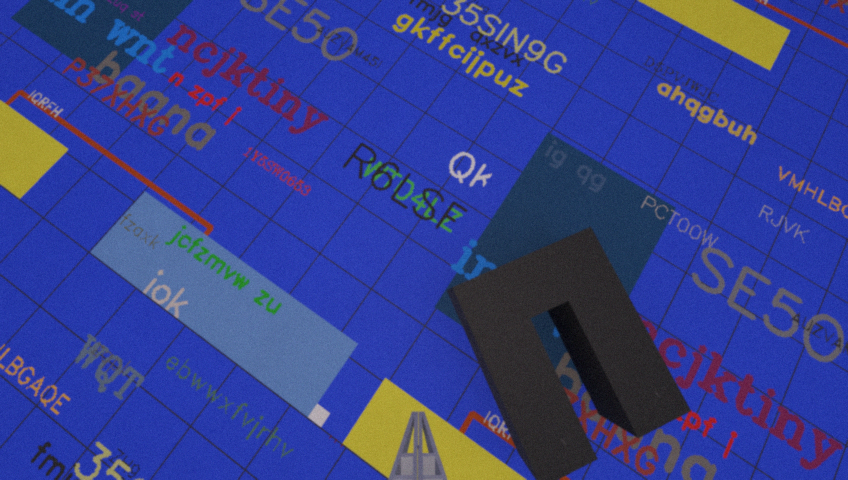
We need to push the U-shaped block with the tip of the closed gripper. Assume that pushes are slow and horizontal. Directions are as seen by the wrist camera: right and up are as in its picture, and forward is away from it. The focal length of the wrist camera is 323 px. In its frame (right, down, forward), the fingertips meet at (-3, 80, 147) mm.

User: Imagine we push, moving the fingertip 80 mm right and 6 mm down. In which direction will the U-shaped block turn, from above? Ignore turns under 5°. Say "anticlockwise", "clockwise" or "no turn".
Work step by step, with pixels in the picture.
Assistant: The push goes from (418, 415) to (593, 429).
In the picture, it goes mostly right.
The center of mass is at (550, 337).
The push's line passes below the center of mass.
Pushing right, below the center of mass, turns it counterclockwise.
Answer: anticlockwise

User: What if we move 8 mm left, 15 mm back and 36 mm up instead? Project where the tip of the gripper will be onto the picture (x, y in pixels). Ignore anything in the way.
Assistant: (397, 347)

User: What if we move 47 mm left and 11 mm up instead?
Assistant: (314, 391)

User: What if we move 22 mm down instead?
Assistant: (418, 463)

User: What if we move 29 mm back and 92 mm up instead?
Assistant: (416, 207)

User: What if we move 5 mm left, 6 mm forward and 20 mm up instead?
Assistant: (408, 365)
